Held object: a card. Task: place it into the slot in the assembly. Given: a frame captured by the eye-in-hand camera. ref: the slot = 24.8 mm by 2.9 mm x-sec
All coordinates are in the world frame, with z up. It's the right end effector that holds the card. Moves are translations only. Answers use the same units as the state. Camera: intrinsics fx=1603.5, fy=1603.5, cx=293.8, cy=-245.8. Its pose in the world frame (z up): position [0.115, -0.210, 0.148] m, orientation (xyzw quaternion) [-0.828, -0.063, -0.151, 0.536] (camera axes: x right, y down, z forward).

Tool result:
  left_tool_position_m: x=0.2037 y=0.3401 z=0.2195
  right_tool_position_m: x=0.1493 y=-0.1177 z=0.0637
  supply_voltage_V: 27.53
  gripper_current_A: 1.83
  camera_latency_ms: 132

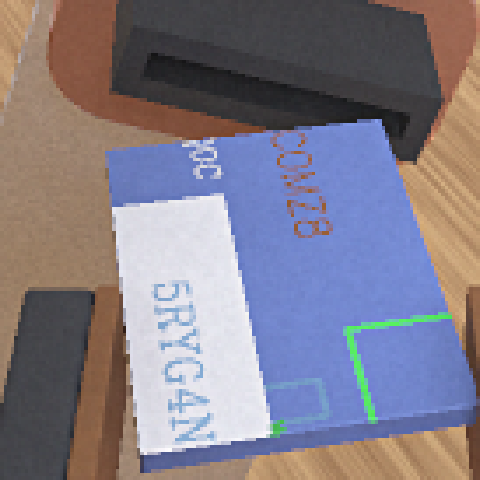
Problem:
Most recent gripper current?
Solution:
1.83 A
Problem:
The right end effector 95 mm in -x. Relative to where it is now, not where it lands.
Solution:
x=-0.0950 y=0.0000 z=0.0000
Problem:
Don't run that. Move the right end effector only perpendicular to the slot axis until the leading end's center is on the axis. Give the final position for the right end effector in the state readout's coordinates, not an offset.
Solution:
x=0.1522 y=-0.1177 z=0.0652
